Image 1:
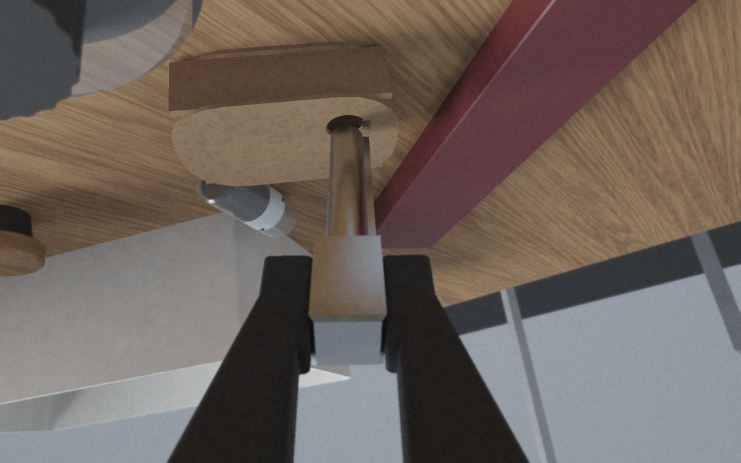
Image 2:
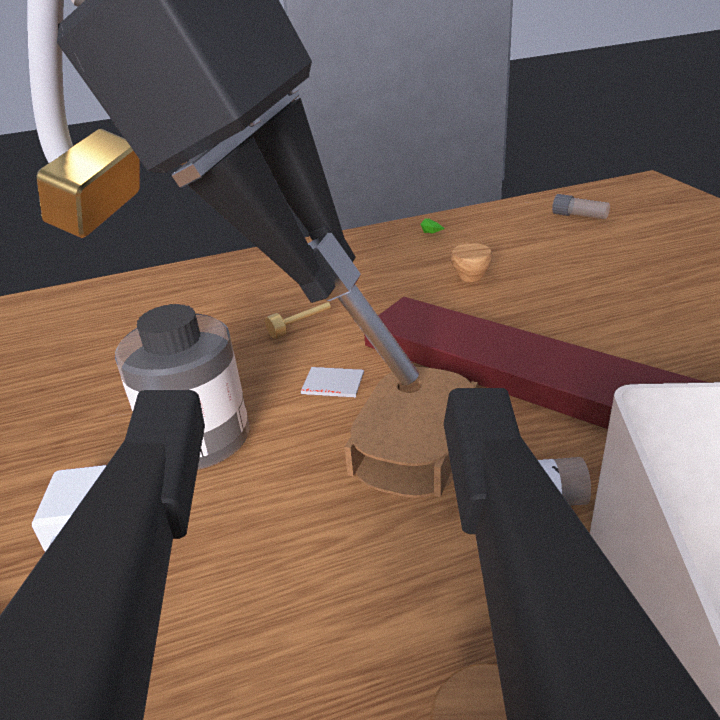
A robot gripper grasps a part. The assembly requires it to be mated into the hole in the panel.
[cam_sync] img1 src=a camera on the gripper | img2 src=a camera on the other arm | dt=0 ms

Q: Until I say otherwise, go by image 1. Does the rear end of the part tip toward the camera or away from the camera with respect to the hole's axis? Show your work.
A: If it were straight, the part would be seen about 58° from end-on
It's seen about 28° from end-on
Its rear end leans 58 - 28 = 30° toward the camera, so its leading end points away from the camera
Answer: toward
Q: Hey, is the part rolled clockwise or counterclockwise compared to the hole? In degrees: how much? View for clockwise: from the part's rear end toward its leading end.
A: clockwise, 1°
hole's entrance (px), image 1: (345, 126)
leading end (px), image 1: (347, 139)
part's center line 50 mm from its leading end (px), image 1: (347, 234)
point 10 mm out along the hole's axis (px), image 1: (349, 153)
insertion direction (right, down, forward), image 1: [-0.13, -0.92, 0.37]
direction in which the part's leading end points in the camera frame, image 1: [-0.04, -0.61, 0.79]
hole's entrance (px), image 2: (409, 385)
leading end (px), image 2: (410, 378)
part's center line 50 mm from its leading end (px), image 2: (355, 303)
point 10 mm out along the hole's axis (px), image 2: (408, 369)
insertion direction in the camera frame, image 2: [0.08, 0.83, 0.55]
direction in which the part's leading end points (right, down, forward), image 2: [0.56, 0.74, 0.37]
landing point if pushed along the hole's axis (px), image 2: (410, 385)
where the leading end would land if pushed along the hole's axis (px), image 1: (345, 128)
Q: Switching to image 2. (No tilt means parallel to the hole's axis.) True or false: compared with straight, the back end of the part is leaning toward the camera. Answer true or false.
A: false
